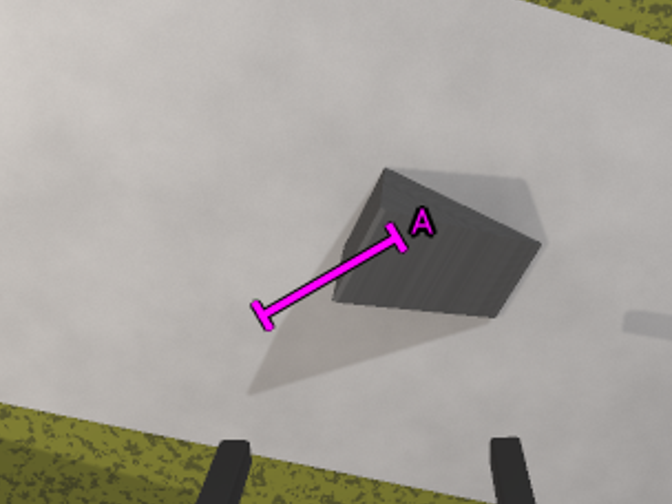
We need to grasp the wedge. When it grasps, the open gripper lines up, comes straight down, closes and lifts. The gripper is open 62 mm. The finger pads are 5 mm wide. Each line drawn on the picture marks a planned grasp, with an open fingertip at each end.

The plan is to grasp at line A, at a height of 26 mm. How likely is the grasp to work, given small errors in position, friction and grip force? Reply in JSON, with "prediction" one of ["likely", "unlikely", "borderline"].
{"prediction": "unlikely"}
